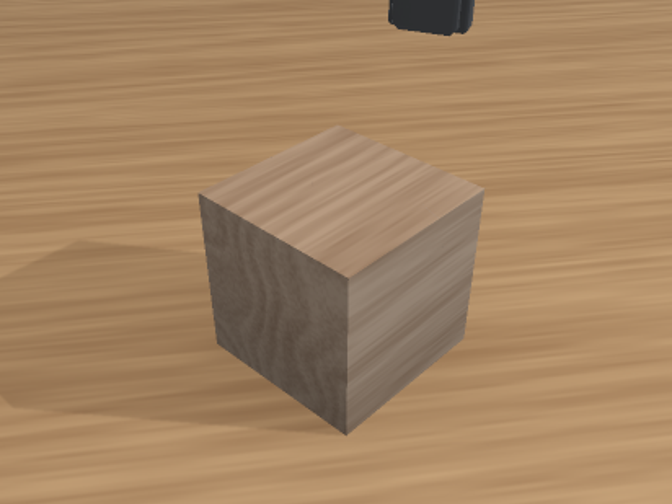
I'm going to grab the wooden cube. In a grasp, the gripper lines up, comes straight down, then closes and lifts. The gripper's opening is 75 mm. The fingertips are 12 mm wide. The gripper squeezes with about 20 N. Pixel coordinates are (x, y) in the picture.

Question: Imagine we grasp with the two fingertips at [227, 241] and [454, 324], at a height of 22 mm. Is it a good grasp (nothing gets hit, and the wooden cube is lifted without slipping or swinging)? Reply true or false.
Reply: true
